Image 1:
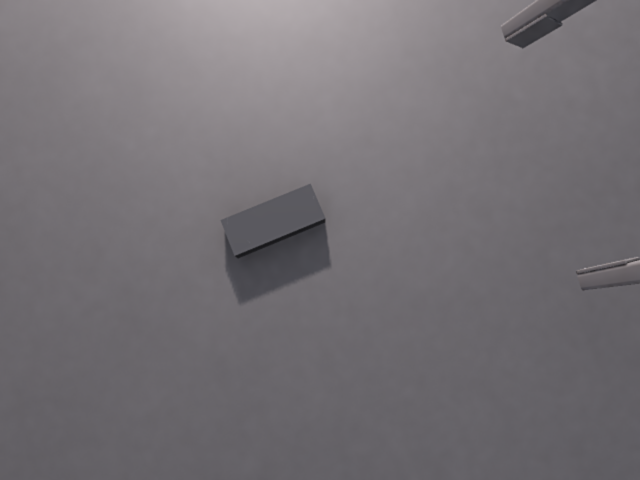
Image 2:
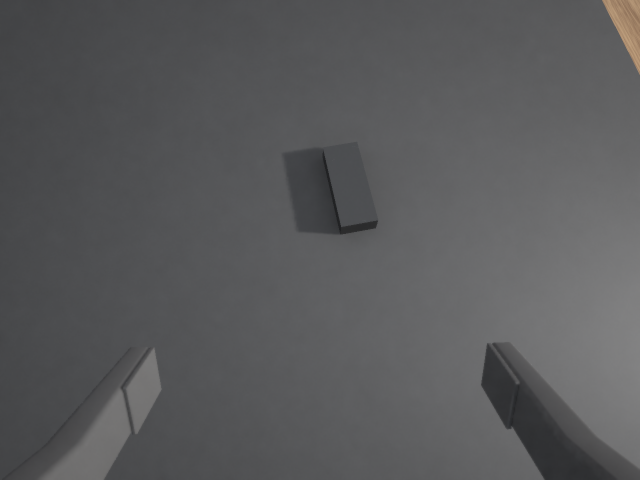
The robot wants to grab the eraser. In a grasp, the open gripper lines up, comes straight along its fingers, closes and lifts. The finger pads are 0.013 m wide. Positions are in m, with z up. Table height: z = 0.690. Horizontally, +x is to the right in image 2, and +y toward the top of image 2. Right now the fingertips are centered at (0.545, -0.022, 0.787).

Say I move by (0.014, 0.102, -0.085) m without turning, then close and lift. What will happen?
It's held firmly, and lifts cleanly.

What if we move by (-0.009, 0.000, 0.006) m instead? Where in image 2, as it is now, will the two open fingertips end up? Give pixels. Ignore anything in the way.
(109, 367) and (454, 362)

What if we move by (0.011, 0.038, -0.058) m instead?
(249, 282) and (443, 279)

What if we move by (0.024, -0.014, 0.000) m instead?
(251, 430) and (593, 426)

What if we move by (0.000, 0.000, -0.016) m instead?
(179, 371) and (462, 367)
